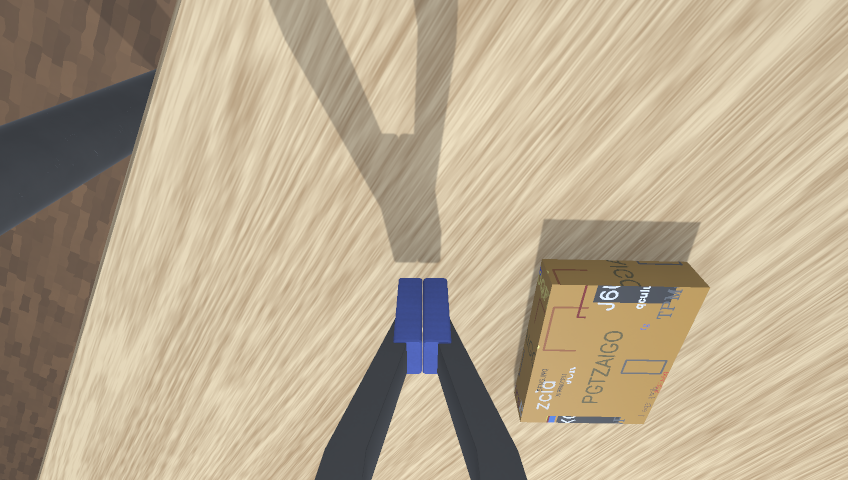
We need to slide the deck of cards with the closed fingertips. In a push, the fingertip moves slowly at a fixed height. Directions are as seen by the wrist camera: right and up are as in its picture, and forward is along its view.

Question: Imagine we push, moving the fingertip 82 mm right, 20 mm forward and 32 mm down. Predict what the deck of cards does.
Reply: It slides along with almost no turn.

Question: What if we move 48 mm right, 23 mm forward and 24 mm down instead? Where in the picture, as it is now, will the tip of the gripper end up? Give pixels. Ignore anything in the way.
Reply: (531, 341)
